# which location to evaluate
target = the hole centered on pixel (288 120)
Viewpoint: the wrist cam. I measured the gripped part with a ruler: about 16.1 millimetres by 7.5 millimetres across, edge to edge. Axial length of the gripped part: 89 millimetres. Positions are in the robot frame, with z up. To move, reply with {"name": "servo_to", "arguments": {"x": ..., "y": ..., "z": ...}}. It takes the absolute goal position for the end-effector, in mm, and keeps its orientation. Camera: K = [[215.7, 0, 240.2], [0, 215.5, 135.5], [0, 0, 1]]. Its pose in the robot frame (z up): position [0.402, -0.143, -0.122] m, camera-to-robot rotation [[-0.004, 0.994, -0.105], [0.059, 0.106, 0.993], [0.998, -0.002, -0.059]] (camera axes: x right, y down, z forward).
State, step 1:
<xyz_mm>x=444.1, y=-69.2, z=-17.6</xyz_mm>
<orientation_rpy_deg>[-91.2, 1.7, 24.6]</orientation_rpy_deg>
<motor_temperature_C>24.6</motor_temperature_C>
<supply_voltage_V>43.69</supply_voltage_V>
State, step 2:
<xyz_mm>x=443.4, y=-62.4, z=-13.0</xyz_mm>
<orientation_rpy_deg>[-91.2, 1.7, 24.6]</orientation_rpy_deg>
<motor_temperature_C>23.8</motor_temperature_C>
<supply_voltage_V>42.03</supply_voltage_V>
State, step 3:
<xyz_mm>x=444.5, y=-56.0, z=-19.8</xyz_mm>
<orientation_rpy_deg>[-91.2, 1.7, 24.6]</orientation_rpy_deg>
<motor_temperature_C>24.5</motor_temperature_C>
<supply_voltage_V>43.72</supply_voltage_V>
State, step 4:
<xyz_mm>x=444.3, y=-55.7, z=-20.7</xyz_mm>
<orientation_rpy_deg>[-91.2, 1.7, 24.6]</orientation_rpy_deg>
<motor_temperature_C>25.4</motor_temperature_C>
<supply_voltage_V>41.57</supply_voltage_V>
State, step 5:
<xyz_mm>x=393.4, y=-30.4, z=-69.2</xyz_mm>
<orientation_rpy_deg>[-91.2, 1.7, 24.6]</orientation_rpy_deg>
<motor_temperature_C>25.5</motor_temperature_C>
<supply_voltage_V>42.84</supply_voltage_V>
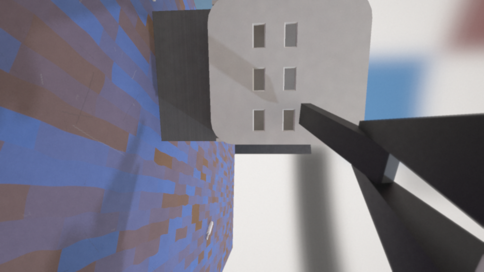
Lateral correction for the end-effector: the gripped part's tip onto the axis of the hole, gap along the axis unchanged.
{"name": "servo_to", "arguments": {"x": 399.5, "y": -28.7, "z": -79.2}}
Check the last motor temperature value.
25.5 C
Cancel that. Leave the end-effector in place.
{"name": "servo_to", "arguments": {"x": 393.4, "y": -30.4, "z": -69.2}}
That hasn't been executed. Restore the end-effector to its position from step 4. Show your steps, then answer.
Now at x=393.4, y=-30.4, z=-69.2
Move by x=50.9, y=-25.3, z=48.5
x: 393.4 + 50.9 = 444.3
y: -30.4 - 25.3 = -55.7
z: -69.2 + 48.5 = -20.7
So: {"name": "servo_to", "arguments": {"x": 444.3, "y": -55.7, "z": -20.7}}
